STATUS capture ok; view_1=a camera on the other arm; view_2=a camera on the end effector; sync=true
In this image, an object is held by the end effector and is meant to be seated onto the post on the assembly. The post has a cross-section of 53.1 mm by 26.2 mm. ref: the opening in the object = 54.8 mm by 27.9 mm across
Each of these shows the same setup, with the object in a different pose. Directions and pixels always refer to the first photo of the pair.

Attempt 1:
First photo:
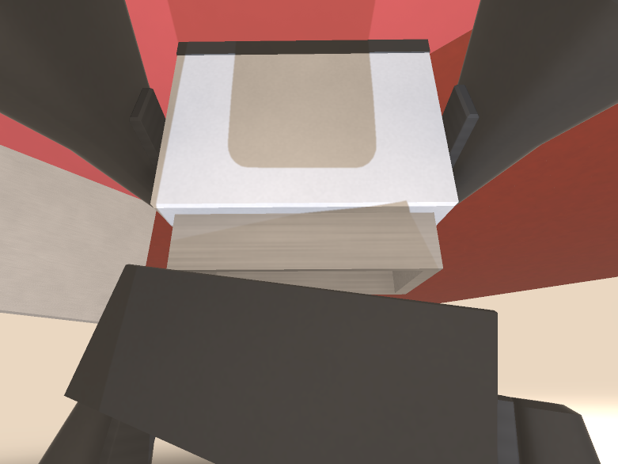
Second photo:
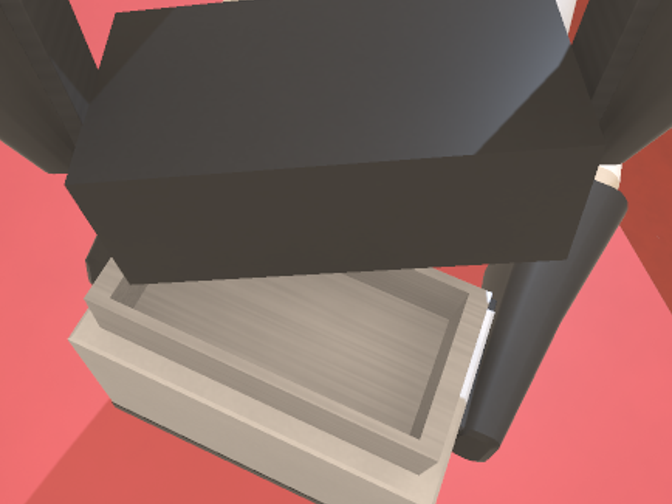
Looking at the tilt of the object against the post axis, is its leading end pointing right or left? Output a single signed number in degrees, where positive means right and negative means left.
14
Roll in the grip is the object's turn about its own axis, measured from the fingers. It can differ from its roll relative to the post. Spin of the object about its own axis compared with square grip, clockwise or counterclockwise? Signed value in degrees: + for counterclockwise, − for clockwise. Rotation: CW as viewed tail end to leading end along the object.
0
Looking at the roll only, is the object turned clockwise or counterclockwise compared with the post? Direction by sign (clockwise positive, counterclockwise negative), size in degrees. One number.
-23
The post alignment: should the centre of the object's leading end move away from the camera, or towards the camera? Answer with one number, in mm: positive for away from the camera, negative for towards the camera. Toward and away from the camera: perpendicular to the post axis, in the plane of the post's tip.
15.5
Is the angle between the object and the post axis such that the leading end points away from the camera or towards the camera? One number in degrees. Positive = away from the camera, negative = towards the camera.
2
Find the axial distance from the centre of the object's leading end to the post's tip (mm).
7.8

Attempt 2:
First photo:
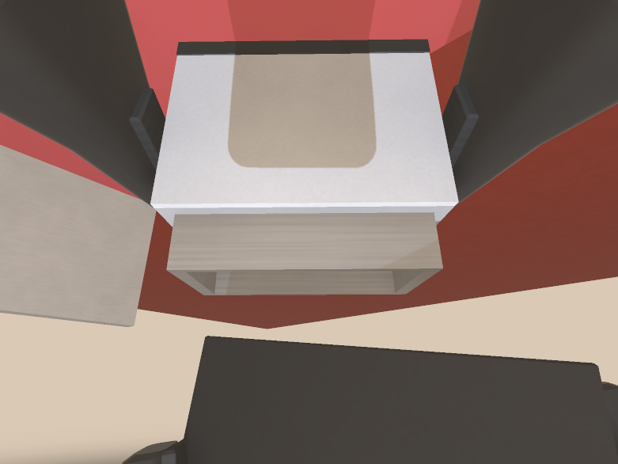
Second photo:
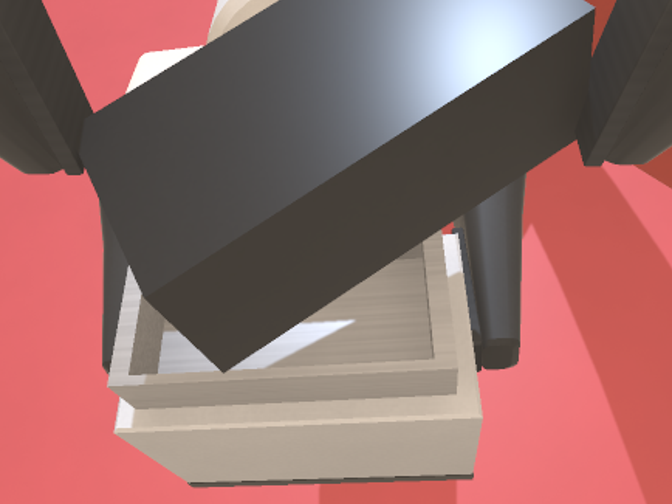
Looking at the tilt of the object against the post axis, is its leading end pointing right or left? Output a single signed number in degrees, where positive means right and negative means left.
6
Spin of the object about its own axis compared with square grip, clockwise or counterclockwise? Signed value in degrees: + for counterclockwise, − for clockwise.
30
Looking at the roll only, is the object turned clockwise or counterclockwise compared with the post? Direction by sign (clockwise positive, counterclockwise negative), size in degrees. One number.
-30
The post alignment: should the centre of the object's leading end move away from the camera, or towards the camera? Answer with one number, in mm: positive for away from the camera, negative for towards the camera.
9.0
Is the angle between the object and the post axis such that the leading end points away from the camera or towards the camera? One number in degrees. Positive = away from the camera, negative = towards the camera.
2
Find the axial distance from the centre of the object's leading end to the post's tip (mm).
15.4
